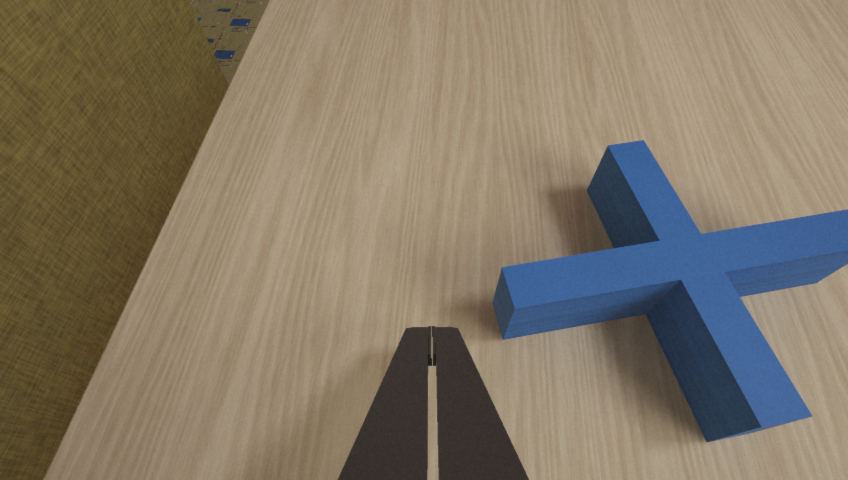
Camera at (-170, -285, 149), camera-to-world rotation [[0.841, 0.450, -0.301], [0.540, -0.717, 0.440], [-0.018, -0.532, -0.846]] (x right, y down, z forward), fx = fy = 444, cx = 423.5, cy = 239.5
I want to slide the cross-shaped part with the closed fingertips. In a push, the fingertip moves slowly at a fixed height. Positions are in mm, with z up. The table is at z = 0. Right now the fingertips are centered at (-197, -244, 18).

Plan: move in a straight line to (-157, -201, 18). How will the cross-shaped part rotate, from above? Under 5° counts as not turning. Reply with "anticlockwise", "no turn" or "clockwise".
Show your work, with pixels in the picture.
The push goes from (431, 331) to (606, 287).
In the picture, it goes mostly right.
The center of mass is at (671, 275). Projected to the push's height, it's at (678, 268).
The push's line passes through the center of mass.
Pushing right, through the center of mass, slides it with almost no turn.
Answer: no turn

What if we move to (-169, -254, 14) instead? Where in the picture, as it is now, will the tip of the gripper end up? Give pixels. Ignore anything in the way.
(494, 414)
